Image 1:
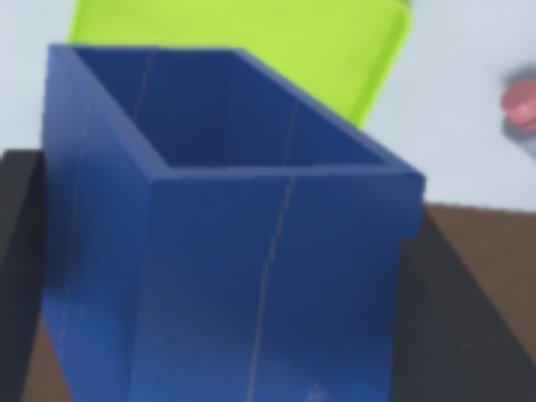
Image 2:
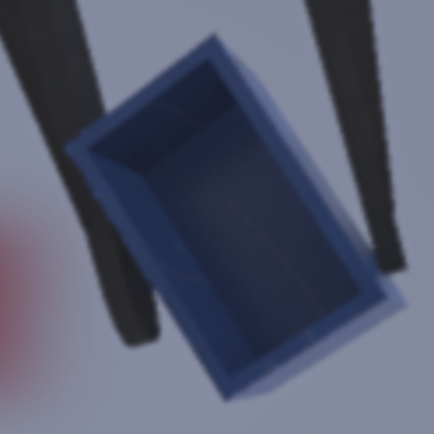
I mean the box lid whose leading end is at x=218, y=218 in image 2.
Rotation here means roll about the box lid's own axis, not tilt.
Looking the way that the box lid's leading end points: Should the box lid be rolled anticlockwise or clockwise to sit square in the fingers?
anticlockwise
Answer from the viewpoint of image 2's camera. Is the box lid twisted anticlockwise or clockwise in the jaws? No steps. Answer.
anticlockwise
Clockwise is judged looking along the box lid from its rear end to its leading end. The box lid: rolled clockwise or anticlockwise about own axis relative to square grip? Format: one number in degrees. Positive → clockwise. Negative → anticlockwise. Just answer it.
17
